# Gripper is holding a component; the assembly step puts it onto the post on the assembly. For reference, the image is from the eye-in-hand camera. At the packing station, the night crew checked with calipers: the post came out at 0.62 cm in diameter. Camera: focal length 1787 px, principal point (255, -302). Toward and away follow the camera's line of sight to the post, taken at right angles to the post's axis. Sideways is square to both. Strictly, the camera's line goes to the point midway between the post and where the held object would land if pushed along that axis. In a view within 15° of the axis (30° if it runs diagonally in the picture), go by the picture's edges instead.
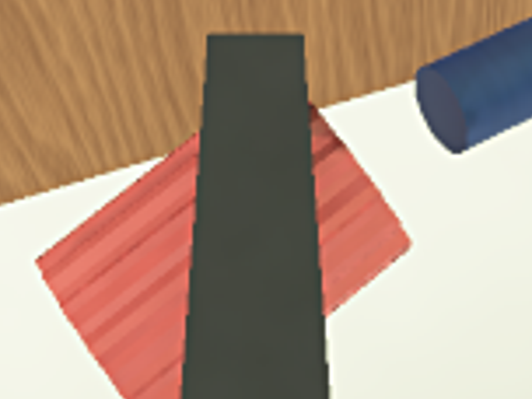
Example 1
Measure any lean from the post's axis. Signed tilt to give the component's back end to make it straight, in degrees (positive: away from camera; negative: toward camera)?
-17°
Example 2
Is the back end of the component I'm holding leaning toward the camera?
No.
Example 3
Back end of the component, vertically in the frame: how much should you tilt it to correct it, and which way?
13°, up
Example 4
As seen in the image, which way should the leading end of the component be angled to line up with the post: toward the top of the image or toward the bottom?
bottom
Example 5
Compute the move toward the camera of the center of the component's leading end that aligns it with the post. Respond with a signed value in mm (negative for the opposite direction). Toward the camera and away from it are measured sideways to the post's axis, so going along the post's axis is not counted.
0
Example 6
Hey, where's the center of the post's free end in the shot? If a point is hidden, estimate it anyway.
(440, 110)
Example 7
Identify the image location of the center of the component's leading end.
(343, 156)
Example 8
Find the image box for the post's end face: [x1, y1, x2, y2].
[414, 66, 467, 154]
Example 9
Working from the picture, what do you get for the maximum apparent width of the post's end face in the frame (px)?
95 px
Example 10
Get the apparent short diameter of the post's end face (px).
39 px
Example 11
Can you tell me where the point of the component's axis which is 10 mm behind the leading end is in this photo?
(221, 254)
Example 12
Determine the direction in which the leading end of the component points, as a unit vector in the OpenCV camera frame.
[0.79, -0.58, 0.19]
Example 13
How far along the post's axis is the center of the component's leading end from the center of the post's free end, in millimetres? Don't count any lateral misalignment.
8 mm
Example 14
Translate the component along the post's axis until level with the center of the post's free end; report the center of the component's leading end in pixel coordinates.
(440, 111)
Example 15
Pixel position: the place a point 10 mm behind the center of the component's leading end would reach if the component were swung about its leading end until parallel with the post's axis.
(209, 219)
